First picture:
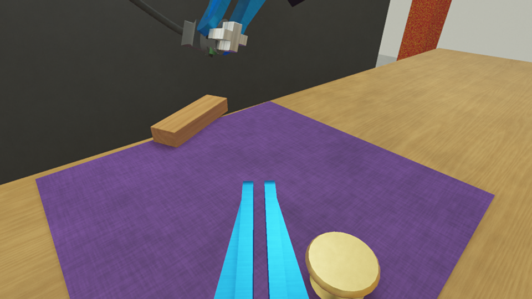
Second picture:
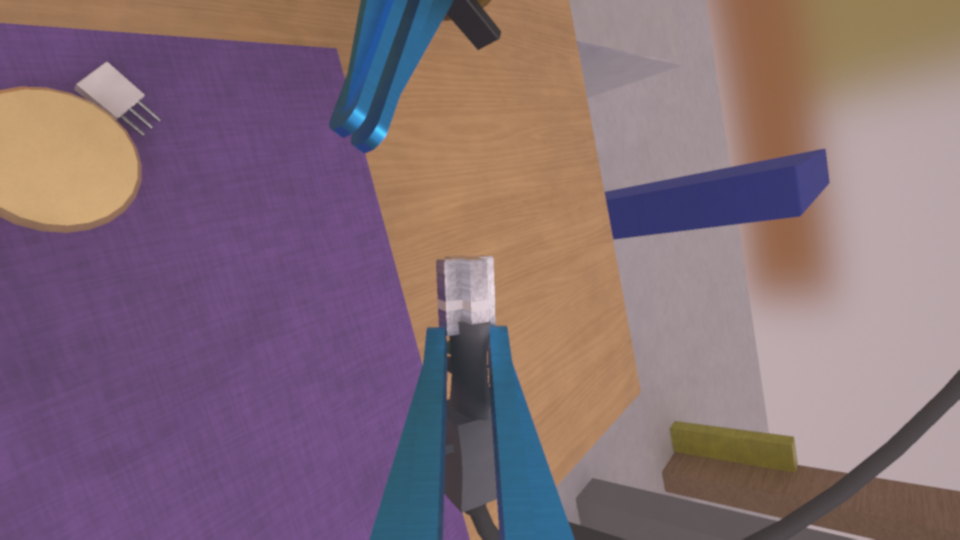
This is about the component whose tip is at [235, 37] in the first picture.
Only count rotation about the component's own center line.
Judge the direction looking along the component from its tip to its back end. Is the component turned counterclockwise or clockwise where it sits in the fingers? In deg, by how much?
28° counterclockwise
